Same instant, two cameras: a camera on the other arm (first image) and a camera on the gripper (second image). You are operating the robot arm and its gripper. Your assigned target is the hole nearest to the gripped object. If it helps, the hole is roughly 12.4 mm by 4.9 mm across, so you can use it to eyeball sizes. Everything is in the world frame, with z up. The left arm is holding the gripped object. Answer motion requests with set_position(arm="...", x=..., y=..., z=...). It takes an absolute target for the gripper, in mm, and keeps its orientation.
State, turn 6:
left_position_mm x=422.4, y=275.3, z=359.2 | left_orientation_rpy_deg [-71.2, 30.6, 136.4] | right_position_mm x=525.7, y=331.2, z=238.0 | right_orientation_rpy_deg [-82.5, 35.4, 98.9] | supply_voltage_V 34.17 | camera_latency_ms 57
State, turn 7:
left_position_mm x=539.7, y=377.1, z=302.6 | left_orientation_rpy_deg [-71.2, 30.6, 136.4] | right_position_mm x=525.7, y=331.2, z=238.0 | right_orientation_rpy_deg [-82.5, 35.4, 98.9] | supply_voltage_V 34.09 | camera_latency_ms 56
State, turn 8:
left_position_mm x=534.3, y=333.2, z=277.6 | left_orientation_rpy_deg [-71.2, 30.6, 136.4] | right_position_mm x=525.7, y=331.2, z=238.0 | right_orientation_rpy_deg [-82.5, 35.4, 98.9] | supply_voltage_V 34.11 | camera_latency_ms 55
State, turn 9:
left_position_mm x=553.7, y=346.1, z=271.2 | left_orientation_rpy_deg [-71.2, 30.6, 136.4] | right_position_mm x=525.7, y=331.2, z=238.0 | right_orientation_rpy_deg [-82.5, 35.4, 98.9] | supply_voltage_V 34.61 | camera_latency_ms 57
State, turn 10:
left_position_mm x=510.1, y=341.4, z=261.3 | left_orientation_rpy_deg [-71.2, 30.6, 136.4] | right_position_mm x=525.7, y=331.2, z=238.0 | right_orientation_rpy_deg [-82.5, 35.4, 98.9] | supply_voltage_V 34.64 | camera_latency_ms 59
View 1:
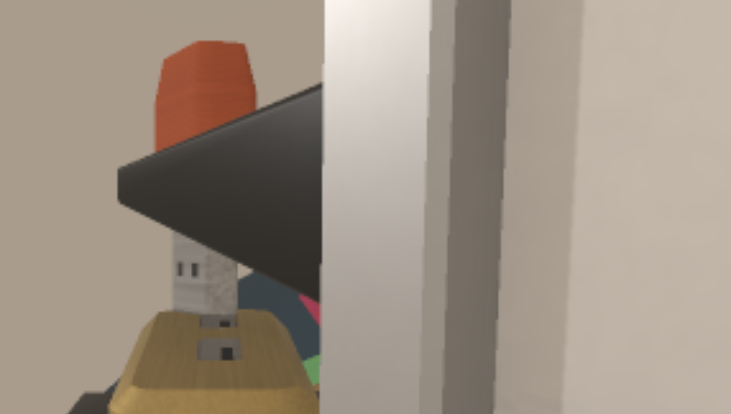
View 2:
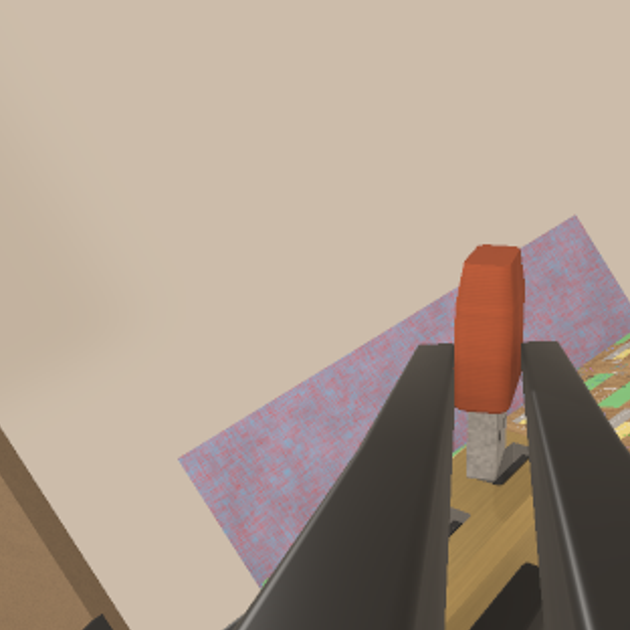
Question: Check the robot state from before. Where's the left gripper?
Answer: x=510.1, y=341.4, z=261.3
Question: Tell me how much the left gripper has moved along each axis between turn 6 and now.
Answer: x=87.7, y=66.1, z=-97.9
